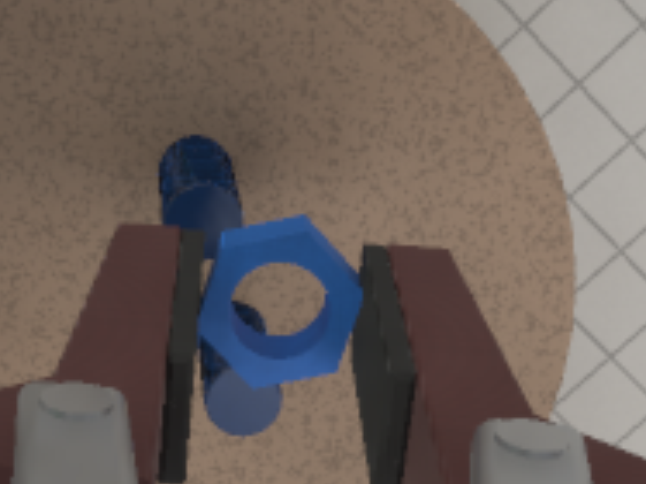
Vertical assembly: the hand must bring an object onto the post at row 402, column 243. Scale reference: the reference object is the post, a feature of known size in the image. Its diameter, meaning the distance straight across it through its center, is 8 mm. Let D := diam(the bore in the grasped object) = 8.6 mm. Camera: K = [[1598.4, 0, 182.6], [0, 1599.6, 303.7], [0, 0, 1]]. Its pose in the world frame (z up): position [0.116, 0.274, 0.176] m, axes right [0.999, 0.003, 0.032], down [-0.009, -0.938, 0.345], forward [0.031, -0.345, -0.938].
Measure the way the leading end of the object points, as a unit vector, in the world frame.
[0.06, -0.07, -1.00]

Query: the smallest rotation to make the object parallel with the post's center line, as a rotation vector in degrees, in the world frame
[4, 4, 0]

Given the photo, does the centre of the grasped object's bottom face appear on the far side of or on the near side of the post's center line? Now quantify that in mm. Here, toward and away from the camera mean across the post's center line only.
15 mm to the near side

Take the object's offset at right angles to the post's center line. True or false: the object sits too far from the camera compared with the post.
False

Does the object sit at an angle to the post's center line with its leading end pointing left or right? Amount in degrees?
2.7° right

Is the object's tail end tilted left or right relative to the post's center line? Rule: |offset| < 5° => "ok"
ok

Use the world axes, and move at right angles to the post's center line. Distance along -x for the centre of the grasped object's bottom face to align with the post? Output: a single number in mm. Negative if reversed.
2

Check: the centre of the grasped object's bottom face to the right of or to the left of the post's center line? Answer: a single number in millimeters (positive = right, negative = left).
5

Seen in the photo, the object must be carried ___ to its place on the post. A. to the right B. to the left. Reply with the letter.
B

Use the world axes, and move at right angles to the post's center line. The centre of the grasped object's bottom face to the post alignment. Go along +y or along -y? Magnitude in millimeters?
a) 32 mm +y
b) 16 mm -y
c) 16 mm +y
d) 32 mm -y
b

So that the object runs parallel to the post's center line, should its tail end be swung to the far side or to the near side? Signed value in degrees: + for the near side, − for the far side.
-4.8
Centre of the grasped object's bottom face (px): x=277, y=290
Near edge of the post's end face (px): x=236, y=367
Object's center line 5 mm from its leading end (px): x=279, y=305
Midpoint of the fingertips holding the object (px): x=278, y=291
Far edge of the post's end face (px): x=250, y=436
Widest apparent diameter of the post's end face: 77 px
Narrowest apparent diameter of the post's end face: 70 px
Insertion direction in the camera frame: [-0.03, -0.35, 0.94]
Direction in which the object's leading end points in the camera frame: [0.03, -0.28, 0.96]
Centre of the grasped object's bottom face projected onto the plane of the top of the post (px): x=268, y=253
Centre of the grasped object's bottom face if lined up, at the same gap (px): x=251, y=448
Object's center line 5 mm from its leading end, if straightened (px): x=282, y=309
